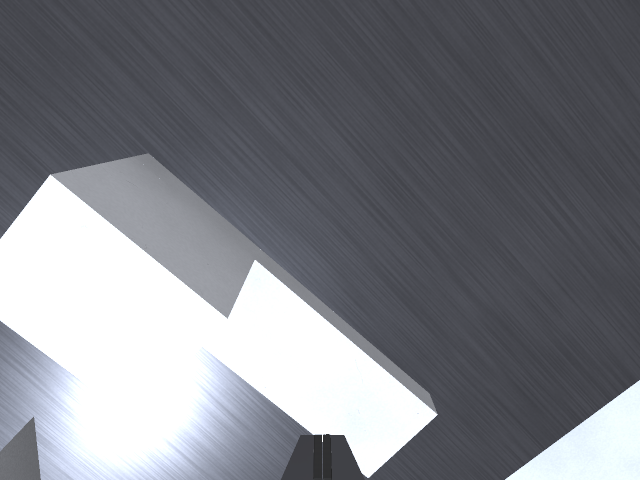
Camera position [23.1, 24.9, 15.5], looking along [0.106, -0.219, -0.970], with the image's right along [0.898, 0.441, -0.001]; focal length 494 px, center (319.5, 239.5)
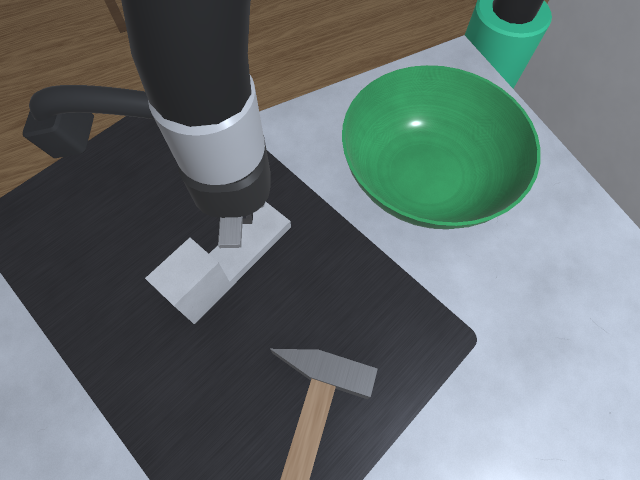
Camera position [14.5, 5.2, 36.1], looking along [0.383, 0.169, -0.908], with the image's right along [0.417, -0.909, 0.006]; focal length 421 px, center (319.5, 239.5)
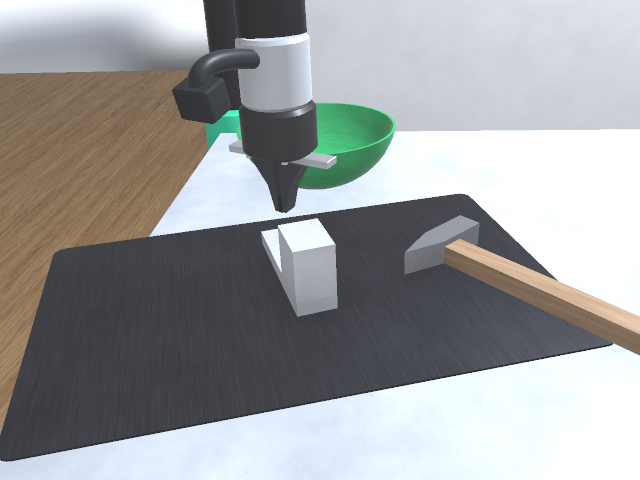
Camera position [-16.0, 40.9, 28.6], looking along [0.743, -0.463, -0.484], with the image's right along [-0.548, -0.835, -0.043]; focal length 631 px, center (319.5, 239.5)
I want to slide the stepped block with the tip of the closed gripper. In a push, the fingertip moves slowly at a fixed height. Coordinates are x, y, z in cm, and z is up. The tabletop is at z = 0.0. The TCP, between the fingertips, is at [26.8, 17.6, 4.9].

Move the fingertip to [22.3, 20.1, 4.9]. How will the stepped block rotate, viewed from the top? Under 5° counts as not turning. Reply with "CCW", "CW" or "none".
CCW

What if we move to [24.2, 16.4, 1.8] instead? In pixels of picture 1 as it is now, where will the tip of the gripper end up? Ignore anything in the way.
[229, 386]

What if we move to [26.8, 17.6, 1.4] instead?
[322, 384]

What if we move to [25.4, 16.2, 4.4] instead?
[249, 463]

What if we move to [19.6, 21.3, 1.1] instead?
[155, 176]
